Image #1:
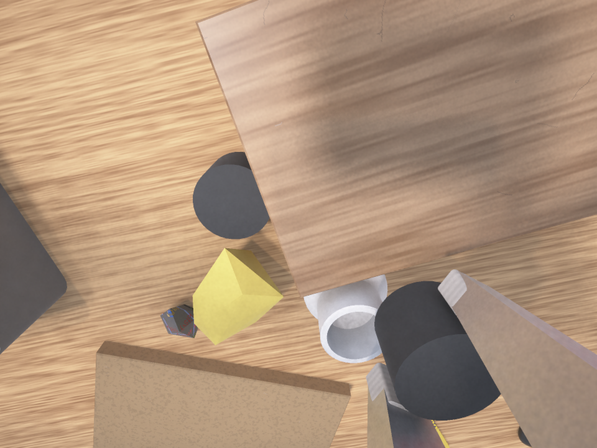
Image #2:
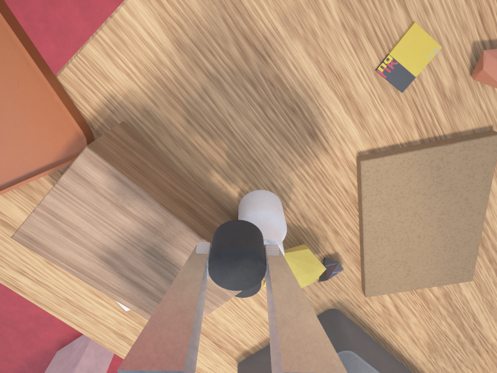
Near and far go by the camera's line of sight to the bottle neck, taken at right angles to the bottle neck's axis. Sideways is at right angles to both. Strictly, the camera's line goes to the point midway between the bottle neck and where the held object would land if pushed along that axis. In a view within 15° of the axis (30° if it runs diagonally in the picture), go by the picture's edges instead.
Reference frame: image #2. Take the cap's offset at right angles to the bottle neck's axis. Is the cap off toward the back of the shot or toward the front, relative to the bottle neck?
Toward the front
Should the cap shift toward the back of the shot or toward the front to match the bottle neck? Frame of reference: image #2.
Toward the back
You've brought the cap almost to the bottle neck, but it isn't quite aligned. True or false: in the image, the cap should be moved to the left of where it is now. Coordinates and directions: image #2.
False
